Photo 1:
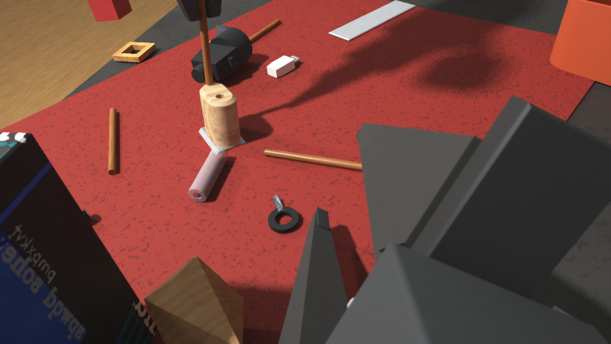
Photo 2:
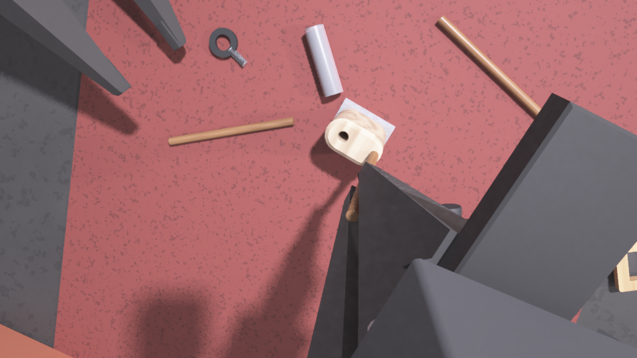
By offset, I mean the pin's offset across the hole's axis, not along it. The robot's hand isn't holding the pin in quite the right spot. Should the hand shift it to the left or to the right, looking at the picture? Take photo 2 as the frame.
It should shift it to the left.
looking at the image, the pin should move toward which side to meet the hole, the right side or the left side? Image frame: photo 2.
the left side
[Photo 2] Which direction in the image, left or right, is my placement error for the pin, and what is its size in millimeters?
Right, 14.5 mm
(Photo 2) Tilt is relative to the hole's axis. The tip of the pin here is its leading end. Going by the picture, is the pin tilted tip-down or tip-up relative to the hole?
tip-up
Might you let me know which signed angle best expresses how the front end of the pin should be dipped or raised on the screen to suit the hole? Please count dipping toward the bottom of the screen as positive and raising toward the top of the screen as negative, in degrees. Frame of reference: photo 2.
+2°
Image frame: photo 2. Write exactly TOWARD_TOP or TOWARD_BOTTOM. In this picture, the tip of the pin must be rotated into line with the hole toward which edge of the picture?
TOWARD_BOTTOM
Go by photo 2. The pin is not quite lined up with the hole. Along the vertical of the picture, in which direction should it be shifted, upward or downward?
Upward
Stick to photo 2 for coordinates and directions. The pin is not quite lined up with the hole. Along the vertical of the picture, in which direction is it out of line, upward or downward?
Downward
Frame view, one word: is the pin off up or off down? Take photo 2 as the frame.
down
